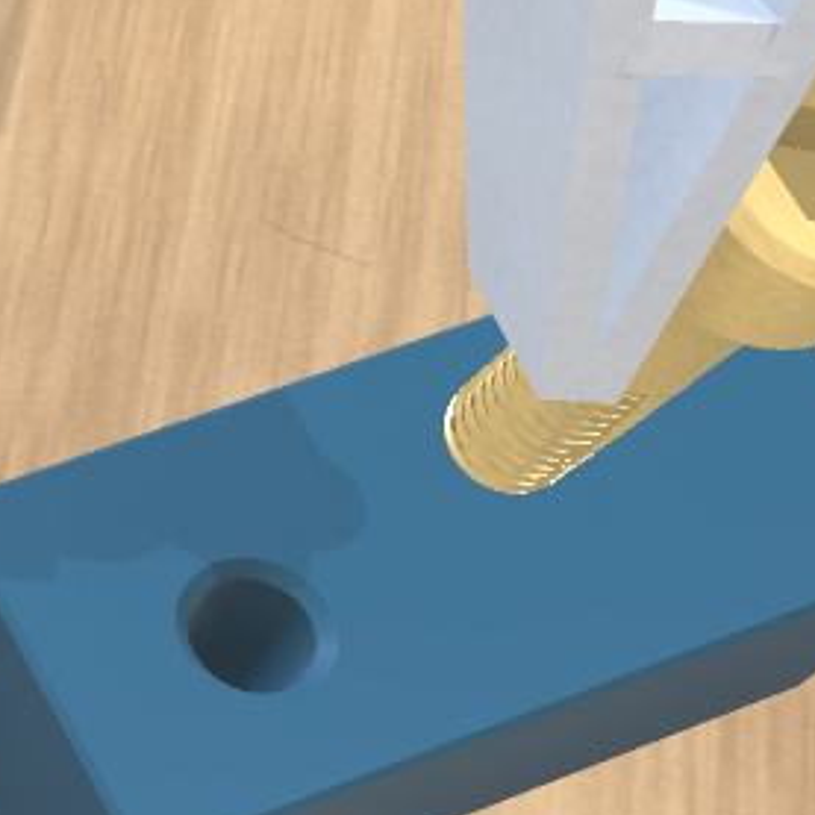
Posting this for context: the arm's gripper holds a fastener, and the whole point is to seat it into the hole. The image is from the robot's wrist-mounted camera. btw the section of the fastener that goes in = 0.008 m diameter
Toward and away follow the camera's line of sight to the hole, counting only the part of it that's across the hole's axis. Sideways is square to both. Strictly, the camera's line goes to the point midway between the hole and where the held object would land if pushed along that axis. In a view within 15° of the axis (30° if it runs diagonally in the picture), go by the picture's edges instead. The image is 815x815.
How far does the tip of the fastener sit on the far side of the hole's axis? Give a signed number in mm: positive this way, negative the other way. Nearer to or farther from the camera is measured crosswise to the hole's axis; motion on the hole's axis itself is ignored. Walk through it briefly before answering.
Bottom at [503, 437], hole at [256, 628]
Gap along the axis ≈ 12.7 mm
Pushed straight in, it lands at [424, 534]
Its miss has a component of 171.5 px away from the camera
Scale that way ≈ 12.63 px/mm
Offset = 171.5 / 12.63 = 13.6 mm
Final answer: +13.6
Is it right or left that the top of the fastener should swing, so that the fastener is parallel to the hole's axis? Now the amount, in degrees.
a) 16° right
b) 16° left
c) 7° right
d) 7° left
d
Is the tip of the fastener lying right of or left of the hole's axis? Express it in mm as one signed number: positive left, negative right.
-4.7
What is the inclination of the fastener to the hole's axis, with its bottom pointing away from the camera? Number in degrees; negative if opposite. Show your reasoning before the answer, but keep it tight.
If it were straight, the fastener would be seen about 40° from end-on
It's seen about 35° from end-on
Its top leans 40 - 35 = 5° toward the camera, so its bottom points away from the camera
Final answer: +5
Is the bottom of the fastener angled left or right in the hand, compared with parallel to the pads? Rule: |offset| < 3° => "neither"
neither
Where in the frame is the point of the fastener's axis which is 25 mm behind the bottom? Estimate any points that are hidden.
[746, 244]
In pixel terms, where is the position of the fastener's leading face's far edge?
[536, 395]
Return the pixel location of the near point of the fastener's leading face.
[470, 479]
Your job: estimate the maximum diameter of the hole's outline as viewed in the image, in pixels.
136 px
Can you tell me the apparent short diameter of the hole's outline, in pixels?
110 px
